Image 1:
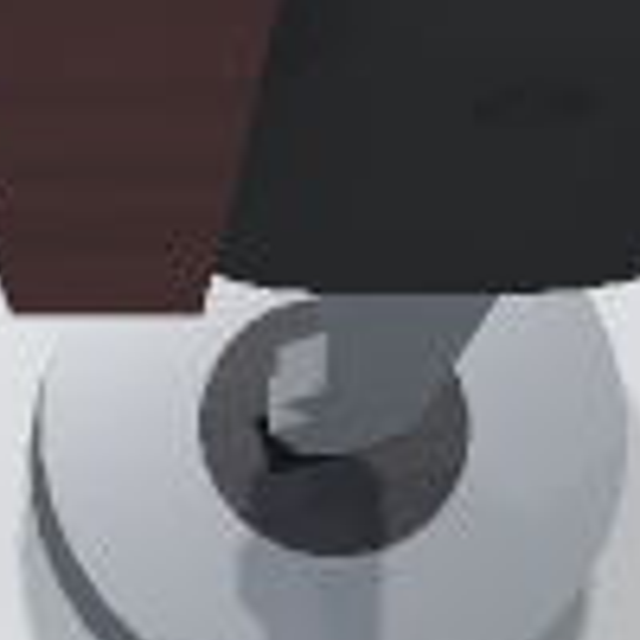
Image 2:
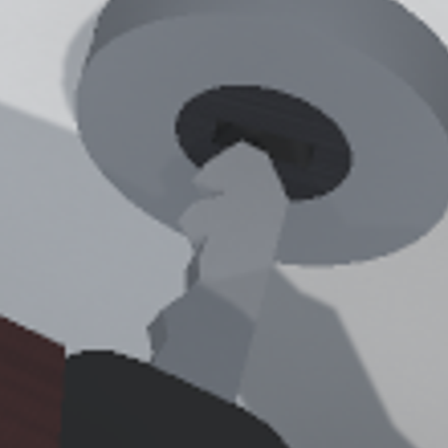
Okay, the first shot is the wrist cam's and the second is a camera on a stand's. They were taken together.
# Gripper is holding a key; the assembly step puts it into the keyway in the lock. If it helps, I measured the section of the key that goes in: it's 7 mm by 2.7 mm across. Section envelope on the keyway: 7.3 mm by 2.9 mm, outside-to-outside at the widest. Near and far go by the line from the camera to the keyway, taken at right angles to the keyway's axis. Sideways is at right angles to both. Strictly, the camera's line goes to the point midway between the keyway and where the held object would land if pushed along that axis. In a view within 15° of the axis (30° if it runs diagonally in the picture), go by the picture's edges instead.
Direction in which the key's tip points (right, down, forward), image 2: [0.27, -0.69, 0.67]
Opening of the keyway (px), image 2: (263, 143)
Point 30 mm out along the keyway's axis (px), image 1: (488, 159)
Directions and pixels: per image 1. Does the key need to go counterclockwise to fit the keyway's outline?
Yes
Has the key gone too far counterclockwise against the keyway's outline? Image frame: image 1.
No
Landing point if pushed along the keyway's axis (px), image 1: (316, 435)
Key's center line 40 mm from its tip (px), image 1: (545, 29)
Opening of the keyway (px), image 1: (334, 426)
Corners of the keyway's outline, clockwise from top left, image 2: (217, 118), (315, 144), (309, 168), (212, 142)
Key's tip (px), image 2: (246, 156)
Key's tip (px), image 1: (321, 426)
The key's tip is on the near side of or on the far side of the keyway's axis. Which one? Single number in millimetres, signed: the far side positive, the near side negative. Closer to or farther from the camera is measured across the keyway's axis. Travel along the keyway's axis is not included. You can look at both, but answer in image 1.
-0.8
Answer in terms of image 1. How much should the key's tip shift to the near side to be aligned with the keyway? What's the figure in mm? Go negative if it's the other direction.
-0.8
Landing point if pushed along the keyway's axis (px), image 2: (250, 141)
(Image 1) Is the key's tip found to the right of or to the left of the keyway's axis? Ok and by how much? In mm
Left, 0.5 mm
